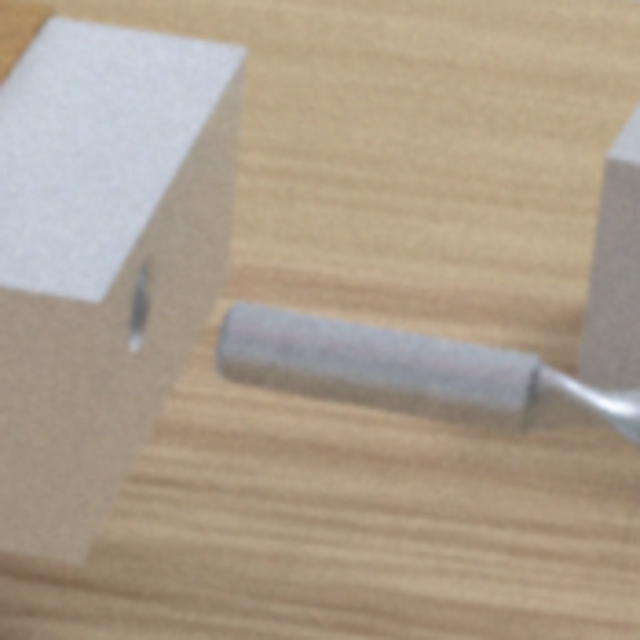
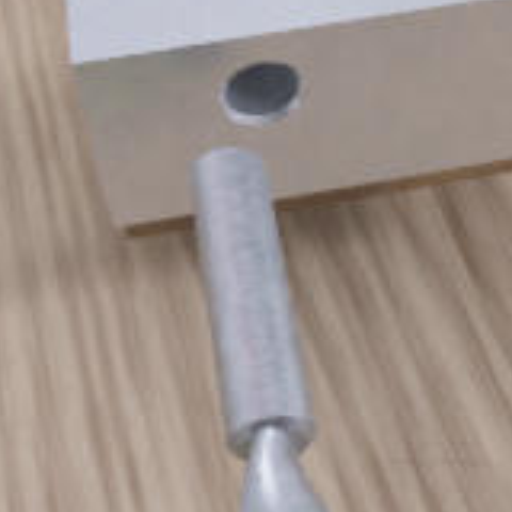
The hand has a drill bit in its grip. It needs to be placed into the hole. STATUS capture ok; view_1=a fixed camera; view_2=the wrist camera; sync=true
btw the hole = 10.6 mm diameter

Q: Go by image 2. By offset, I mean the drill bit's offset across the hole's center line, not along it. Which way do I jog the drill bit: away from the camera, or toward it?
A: away
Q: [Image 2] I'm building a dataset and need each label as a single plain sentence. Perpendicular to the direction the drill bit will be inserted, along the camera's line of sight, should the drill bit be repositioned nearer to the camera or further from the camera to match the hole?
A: It should be repositioned further from the camera.
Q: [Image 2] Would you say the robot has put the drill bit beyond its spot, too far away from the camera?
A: No
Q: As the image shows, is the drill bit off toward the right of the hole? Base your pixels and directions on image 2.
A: No
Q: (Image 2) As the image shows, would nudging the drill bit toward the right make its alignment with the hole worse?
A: No
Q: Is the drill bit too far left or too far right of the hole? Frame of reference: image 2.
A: left
